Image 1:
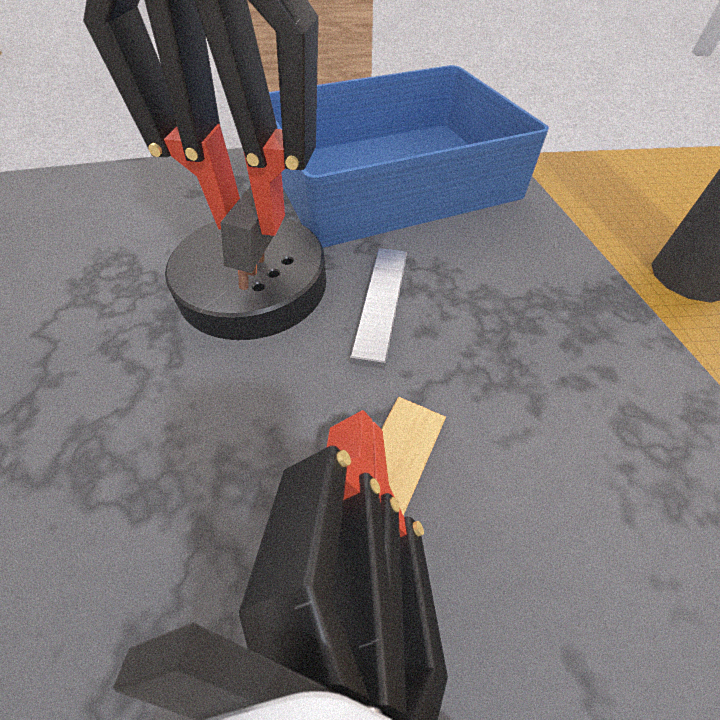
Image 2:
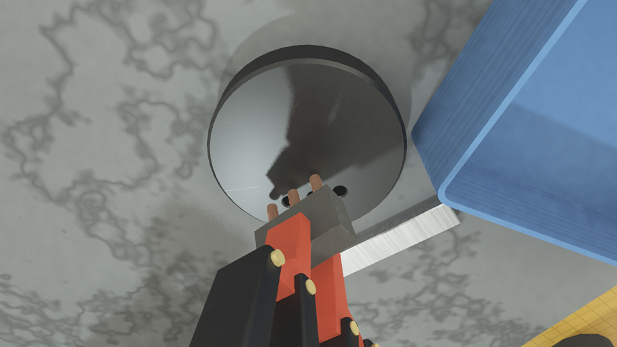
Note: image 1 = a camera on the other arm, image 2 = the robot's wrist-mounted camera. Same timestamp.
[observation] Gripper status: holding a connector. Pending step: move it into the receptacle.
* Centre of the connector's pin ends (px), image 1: (252, 272)
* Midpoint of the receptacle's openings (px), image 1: (273, 273)
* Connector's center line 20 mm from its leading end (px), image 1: (251, 239)
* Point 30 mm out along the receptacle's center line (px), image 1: (262, 223)
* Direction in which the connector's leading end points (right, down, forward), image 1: [-0.19, 0.65, 0.74]
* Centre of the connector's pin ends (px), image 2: (292, 193)
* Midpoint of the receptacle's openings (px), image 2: (314, 196)
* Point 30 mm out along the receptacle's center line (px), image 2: (315, 242)
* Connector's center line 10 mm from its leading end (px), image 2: (296, 208)
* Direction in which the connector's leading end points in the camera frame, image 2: [-0.18, -0.61, 0.77]
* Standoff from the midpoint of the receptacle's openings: 3 mm
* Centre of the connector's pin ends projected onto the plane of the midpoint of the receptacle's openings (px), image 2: (293, 188)
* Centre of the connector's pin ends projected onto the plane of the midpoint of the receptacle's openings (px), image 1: (253, 277)
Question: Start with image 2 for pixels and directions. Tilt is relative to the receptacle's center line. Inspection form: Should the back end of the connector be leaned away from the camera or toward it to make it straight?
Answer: The back end should be leaned 4° toward the camera.
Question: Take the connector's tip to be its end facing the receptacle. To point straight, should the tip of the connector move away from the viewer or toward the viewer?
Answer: away
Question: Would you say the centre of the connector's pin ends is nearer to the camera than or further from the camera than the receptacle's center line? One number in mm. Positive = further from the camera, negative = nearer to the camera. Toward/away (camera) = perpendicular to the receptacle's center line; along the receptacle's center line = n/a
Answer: -4
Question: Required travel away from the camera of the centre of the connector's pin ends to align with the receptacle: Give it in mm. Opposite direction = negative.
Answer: 4
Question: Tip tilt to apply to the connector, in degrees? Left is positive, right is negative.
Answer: -11°
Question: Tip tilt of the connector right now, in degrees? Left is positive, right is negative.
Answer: +11°
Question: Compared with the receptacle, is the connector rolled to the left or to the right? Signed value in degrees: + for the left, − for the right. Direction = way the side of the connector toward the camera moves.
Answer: 22
